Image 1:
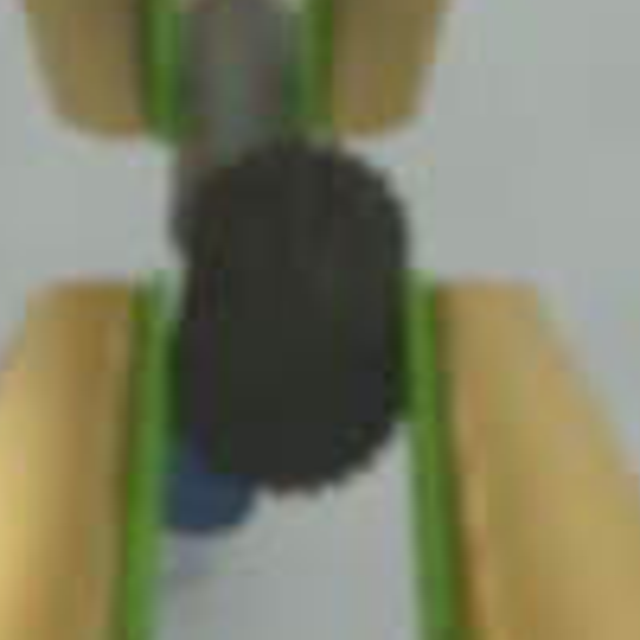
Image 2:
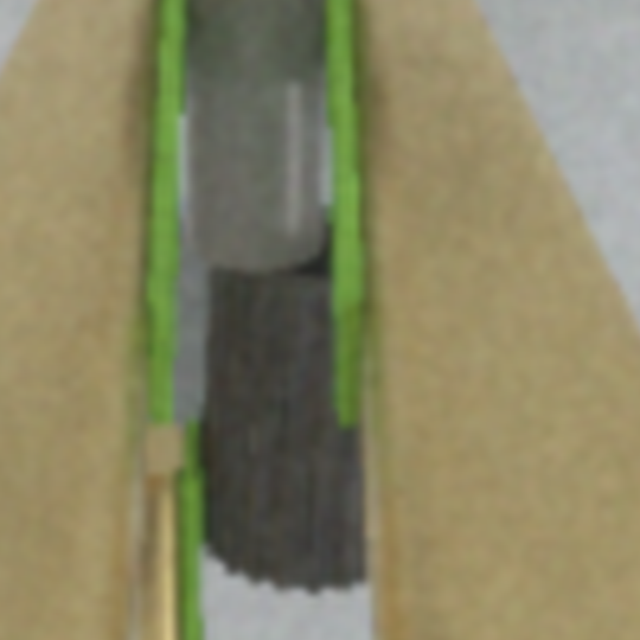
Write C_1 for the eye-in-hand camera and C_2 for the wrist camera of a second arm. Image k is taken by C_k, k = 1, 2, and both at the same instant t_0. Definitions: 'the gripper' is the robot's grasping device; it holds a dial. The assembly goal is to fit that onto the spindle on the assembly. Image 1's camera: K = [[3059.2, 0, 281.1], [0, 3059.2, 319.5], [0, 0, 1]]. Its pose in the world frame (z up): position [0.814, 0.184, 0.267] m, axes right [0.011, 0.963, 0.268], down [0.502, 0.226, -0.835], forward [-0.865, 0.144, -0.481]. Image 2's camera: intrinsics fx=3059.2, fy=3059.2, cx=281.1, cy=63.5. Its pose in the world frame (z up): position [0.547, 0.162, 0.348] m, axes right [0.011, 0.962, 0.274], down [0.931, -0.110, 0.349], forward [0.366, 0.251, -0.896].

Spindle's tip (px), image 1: (232, 226)
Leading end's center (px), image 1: (300, 234)
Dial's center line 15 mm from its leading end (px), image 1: (289, 344)
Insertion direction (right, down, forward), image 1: [0.01, -0.55, 0.83]
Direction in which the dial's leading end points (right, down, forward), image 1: [0.05, -0.49, 0.87]
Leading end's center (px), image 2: (325, 248)
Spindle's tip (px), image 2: (255, 238)
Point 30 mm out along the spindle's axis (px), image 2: (254, 618)
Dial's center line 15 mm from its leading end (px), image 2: (312, 452)
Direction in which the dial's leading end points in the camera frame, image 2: [0.05, -0.94, -0.35]
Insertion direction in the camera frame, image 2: [0.01, -0.91, -0.42]
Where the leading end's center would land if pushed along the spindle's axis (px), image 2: (325, 237)
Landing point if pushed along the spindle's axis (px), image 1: (300, 228)
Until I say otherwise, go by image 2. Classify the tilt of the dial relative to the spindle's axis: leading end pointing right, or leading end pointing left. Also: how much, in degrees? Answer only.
2.5 degrees right
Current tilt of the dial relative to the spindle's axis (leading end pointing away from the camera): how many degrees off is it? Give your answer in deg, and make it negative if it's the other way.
4.4
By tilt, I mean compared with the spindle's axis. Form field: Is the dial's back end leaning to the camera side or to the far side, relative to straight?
The back end leans 4.4° to the camera side.
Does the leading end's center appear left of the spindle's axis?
No
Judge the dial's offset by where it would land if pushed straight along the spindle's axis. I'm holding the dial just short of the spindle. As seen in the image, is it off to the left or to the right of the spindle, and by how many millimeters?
To the right, 4.6 mm
